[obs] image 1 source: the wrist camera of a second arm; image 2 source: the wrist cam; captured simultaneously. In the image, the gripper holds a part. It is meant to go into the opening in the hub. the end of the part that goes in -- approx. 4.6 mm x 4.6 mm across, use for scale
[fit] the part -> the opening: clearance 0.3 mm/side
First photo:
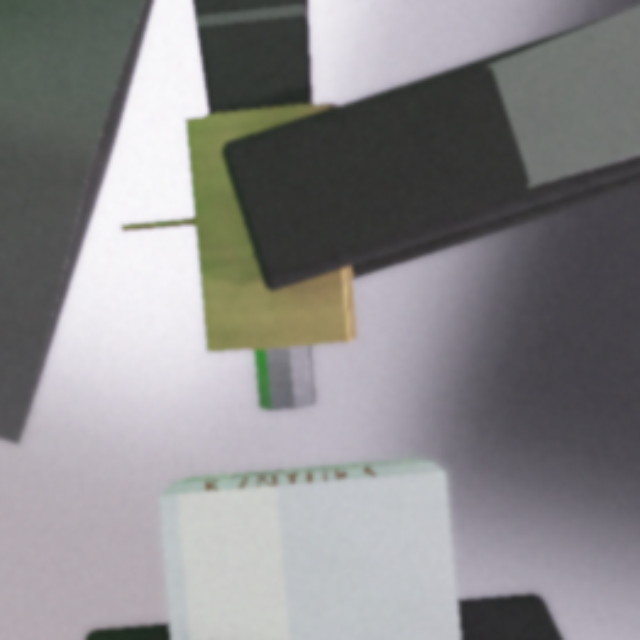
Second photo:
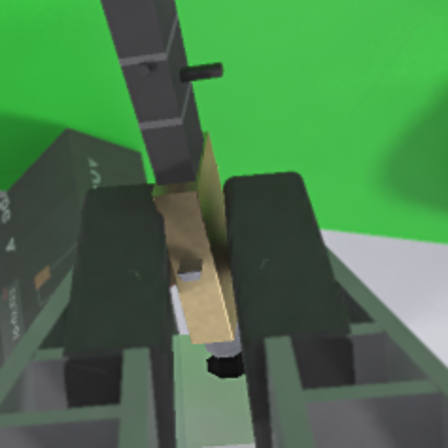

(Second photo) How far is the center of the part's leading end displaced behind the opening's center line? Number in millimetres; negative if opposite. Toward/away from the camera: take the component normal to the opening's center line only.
-3.2
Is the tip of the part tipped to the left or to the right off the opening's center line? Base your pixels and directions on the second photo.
right
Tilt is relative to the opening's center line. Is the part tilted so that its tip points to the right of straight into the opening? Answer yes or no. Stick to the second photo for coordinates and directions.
yes
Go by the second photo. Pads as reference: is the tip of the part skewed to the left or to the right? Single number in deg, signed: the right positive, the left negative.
7.9
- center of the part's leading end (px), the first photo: [288, 406]
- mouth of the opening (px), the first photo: [255, 473]
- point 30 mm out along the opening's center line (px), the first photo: [223, 115]
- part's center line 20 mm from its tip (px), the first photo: [265, 164]
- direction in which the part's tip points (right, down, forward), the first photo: [0.09, 0.99, 0.12]
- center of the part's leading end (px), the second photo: [227, 344]
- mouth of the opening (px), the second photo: [229, 363]
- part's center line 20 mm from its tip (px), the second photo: [189, 197]
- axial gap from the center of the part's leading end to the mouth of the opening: 5.3 mm
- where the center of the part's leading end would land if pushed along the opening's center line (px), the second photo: [230, 381]
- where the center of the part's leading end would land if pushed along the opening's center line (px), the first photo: [293, 470]
